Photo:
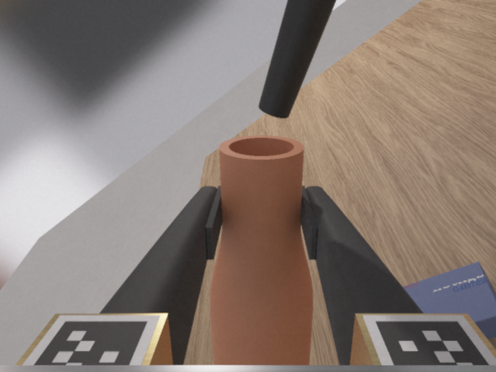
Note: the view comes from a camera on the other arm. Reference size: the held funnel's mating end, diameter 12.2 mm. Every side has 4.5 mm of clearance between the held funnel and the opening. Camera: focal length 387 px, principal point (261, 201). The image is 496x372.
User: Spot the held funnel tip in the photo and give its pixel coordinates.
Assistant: (273, 110)
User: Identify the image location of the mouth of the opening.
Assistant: (261, 146)
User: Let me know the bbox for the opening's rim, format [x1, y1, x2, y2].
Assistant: [228, 137, 294, 156]
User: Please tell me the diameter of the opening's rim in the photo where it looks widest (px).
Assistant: 65
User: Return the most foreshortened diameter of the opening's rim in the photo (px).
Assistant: 18
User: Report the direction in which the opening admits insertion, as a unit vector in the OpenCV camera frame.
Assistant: [0.00, 0.91, 0.41]
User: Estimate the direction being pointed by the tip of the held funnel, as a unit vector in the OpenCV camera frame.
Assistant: [-0.30, 0.79, 0.53]
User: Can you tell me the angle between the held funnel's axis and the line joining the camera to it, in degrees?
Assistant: 71
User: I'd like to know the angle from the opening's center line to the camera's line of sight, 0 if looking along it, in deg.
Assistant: 74
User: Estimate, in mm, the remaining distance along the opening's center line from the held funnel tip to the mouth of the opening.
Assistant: 12.4 mm
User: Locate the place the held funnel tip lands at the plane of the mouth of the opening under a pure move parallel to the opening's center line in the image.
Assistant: (273, 150)
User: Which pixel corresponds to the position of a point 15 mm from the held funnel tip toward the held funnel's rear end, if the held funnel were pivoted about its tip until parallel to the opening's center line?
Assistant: (274, 57)
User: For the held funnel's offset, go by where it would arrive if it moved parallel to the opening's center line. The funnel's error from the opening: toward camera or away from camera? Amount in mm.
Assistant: Toward camera, 4.8 mm.
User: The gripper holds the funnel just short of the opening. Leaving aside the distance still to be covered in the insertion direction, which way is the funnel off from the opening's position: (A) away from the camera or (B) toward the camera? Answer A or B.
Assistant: B
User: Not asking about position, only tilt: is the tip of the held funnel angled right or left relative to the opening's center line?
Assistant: left
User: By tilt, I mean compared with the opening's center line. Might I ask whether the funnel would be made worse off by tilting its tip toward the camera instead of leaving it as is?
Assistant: No
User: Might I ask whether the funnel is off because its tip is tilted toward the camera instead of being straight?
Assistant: No
